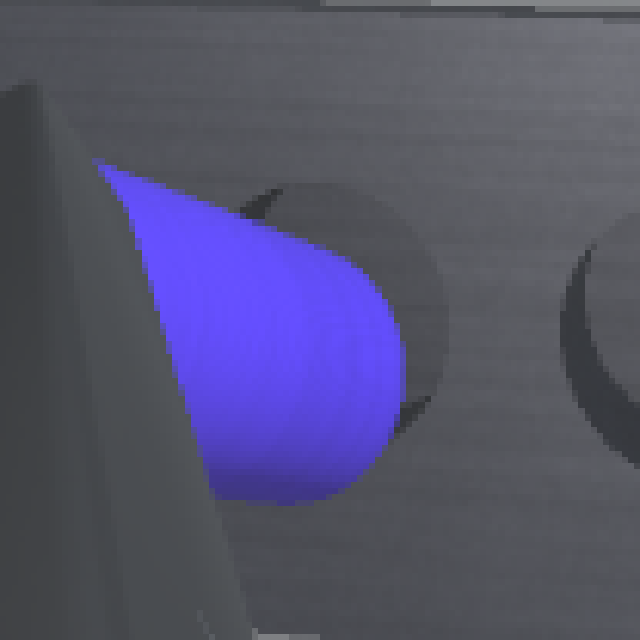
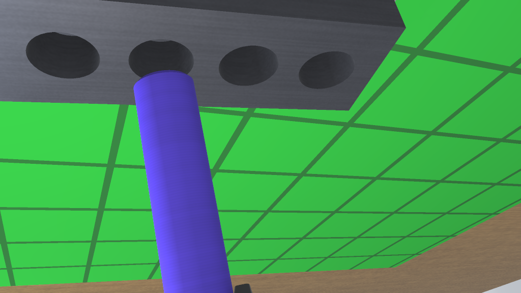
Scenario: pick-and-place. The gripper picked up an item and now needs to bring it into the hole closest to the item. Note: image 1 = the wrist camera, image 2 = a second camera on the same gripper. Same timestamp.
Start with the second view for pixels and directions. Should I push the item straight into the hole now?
Not yet. Swing the item's tail end 6.1° left and 14.2° towards the camera, pivoting on its leading end. Shift the item 2 mm away from the camera. Then guide it straight in.

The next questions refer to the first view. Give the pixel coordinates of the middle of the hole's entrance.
[319, 318]

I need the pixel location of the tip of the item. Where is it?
[292, 372]

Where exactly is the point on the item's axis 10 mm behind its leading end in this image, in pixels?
[238, 359]

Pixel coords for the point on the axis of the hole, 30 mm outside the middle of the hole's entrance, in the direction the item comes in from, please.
[212, 401]

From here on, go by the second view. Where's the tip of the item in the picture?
[163, 81]

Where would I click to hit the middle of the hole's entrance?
[161, 62]

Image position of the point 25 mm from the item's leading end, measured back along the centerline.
[178, 170]

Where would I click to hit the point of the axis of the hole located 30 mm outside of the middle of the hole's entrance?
[166, 153]

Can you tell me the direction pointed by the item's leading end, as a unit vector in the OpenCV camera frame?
[-0.21, -0.94, 0.26]

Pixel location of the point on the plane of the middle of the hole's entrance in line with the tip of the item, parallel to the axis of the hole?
[162, 57]

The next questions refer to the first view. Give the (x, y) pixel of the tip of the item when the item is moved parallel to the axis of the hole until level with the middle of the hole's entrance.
[319, 349]

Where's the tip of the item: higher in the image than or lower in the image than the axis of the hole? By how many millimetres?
2 mm lower
